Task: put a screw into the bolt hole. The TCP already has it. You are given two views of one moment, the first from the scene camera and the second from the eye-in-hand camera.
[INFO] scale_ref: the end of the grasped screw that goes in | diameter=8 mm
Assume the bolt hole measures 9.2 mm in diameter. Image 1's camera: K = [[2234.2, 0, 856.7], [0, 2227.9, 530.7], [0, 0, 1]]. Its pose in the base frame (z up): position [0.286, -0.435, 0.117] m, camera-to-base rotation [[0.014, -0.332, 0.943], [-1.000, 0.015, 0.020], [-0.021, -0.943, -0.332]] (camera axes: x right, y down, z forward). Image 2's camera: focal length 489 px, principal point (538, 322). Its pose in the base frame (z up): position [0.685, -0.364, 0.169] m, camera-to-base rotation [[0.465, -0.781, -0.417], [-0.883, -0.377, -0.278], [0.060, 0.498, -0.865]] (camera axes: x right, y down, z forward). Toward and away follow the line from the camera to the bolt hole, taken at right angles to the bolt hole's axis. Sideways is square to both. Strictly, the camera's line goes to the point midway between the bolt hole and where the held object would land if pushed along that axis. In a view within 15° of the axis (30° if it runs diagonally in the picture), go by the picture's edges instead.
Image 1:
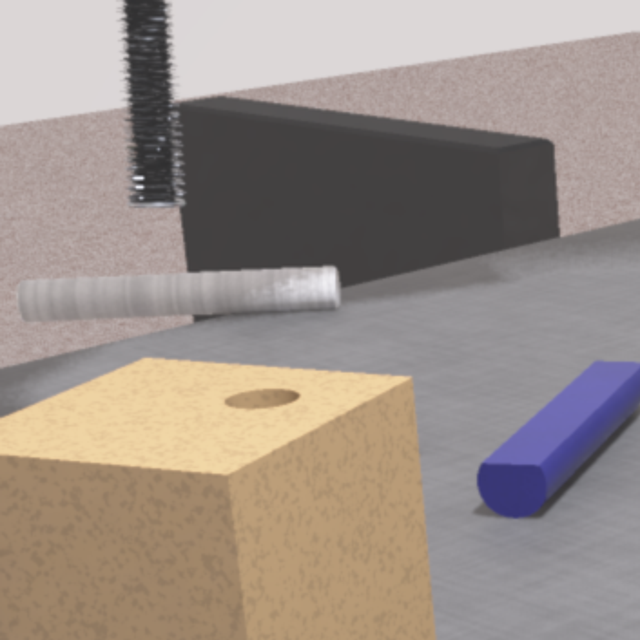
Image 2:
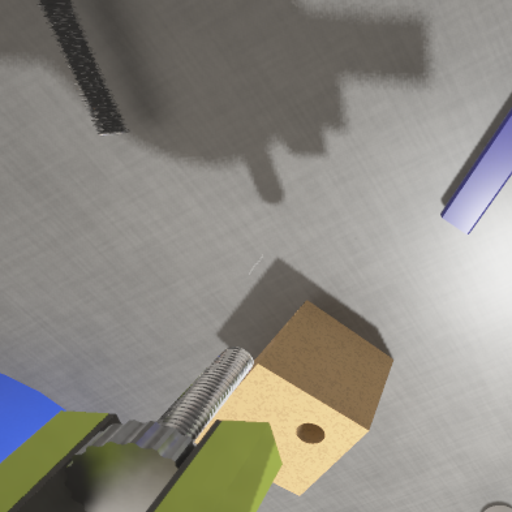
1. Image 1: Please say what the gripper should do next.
Swing the screw's tail end 3.8° to the left and 5.9° nearer to the camera, pivoting on its leading end. Move the screw 10 mm to the right and 41 mm nearer to the camera. Then push it straight in.
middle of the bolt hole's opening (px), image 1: (262, 398)
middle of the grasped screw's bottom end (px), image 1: (156, 206)
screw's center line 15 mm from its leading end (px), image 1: (150, 94)
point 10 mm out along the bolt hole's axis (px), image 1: (253, 320)
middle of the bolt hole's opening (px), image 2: (310, 433)
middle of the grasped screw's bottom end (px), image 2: (237, 359)
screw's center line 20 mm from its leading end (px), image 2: (200, 403)
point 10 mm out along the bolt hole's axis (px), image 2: (299, 455)
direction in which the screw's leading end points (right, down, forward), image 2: [-0.14, -0.41, 0.90]
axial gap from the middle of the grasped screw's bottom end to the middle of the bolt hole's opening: 18 mm
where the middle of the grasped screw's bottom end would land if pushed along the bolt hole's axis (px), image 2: (266, 325)
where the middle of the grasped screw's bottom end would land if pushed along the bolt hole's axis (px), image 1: (172, 331)
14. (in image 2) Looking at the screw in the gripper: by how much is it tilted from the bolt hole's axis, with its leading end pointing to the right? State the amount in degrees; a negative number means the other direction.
-0.7
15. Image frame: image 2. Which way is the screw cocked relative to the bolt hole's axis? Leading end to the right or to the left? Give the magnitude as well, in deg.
0.7° left
